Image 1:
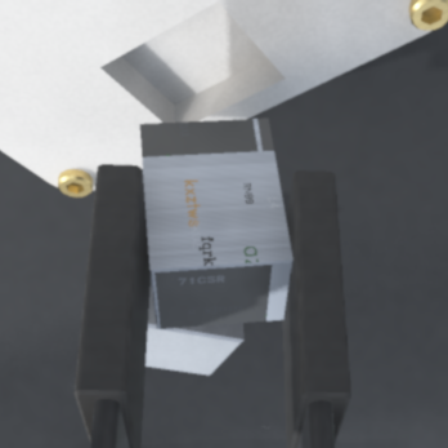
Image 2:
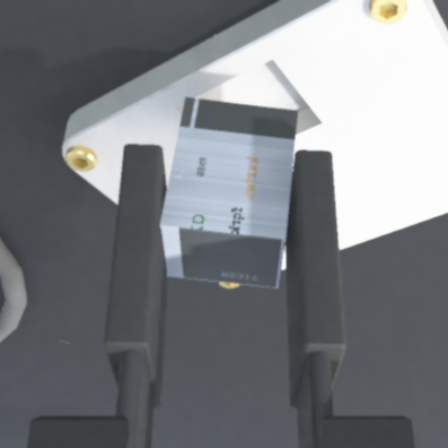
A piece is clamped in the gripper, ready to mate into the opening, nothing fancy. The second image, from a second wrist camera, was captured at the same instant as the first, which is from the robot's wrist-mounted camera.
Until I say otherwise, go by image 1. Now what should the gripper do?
Swing the piece's rear end 4° left and 4° away from the camera, pivoting on its leading end. Roll it 36° counterclockwise, as seen from its rear end. Move the piece 2 mm left and 7 mm toward the camera. Then push it straight in.
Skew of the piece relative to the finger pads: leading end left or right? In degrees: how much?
6° left
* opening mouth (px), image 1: (194, 73)
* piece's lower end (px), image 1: (205, 155)
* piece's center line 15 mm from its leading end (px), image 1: (213, 223)
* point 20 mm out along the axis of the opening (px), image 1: (195, 165)
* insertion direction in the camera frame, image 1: [-0.06, -0.90, 0.44]
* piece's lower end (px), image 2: (241, 133)
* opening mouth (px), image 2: (249, 115)
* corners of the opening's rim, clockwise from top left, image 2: (174, 107), (272, 58), (323, 123), (230, 163)
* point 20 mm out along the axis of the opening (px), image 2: (247, 187)
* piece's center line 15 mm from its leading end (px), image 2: (232, 193)
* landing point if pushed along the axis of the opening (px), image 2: (243, 90)
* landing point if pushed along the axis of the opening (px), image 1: (203, 101)
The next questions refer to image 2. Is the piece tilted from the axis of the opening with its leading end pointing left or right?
right
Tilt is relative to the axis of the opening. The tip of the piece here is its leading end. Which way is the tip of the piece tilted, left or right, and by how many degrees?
Right, 4 degrees
